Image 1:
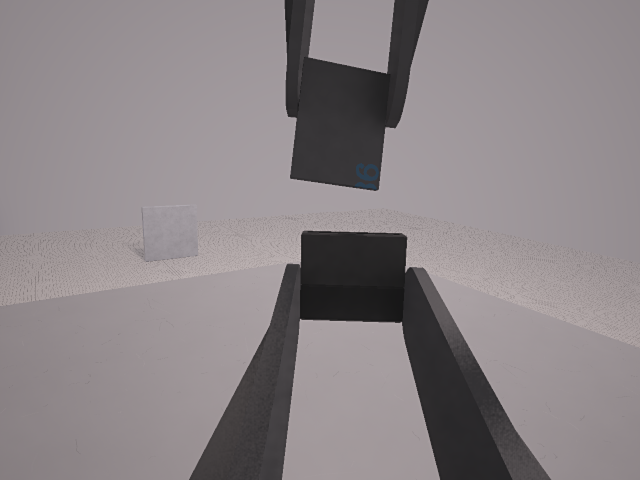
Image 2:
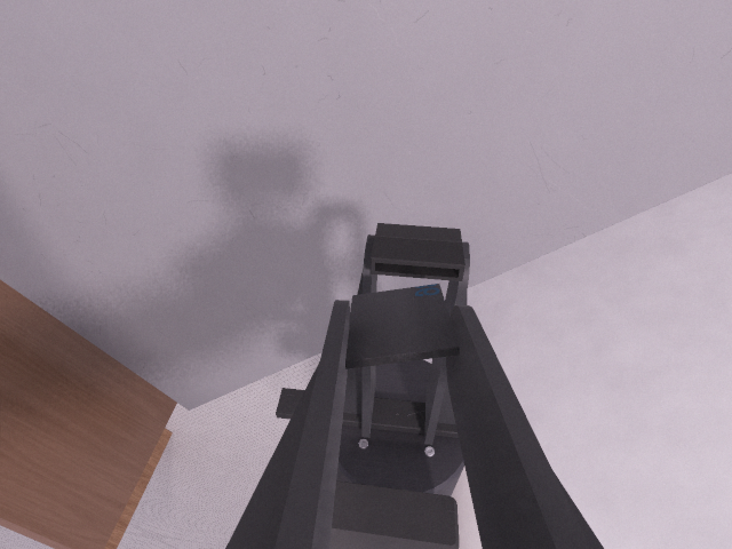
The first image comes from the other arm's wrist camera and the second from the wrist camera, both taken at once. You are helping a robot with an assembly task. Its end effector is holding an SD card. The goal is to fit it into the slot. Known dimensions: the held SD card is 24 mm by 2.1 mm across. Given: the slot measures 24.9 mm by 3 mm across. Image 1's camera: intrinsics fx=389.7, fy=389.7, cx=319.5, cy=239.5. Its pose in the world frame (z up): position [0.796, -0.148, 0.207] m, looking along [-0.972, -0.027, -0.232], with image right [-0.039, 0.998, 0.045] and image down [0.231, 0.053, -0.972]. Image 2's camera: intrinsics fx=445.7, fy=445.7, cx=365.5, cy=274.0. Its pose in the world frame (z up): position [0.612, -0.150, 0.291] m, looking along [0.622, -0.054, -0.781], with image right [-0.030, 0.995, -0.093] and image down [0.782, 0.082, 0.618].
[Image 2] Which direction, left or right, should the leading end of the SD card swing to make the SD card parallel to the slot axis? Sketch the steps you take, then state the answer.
Leading end at x=396, y=292
30 mm back along its center line: x=401, y=353
If it were straight, that would be at x=388, y=371
The difference has a component of 11.9 px right
At about 4.65 px/mm, that's 11.9 / 4.65 = 2.6 mm
Its tail end leans asin(2.6 / 30) = 5° that way, so its leading end points left
=> right
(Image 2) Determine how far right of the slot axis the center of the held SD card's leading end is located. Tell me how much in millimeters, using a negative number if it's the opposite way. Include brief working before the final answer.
Leading end at x=396, y=292, slot at x=416, y=270
Gap along the axis ≈ 12.8 mm
Pushed straight in, it lands at x=398, y=267
Its miss has a component of 18.3 px left
Scale that way ≈ 3.37 px/mm
Offset = 18.3 / 3.37 = 5.4 mm
=> -5.4
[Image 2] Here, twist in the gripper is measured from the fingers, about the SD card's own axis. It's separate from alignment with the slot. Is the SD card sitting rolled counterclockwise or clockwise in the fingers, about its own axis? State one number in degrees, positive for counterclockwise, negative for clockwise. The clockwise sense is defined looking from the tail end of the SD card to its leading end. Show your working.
Across its leading end, its midline runs from x=353, y=298 to x=439, y=286
Square in the fingers, that would run from x=352, y=290 to x=439, y=294
So it's rolled about 12° counterclockwise
=> +12
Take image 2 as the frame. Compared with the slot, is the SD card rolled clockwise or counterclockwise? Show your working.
Across its leading end, its midline runs from x=353, y=298 to x=439, y=286
Matched to the slot, that would run from x=352, y=290 to x=439, y=294
So it's rolled about 12° counterclockwise
=> counterclockwise
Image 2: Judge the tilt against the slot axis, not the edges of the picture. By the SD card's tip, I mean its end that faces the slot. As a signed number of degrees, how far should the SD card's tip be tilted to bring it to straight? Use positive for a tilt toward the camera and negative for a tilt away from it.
+10°
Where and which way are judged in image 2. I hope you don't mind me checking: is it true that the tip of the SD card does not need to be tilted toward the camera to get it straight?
No
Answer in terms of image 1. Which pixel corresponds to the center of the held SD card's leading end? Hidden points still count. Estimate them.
x=334, y=184
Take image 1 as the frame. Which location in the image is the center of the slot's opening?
x=353, y=232
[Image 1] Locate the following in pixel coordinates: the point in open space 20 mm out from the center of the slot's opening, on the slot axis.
x=356, y=157
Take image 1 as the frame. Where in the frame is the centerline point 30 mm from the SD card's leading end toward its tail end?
x=346, y=74
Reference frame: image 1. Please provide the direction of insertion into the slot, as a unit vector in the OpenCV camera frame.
[-0.02, 0.99, 0.14]
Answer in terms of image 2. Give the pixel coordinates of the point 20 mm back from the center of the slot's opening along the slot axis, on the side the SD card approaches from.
x=415, y=311
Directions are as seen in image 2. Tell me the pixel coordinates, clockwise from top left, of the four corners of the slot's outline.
x=375, y=262, x=459, y=269, x=458, y=277, x=374, y=271
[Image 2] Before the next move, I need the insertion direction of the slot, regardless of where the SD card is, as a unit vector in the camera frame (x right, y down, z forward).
[0.11, -0.54, 0.83]
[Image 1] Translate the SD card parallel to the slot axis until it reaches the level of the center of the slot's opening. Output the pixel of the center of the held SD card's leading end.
x=333, y=232
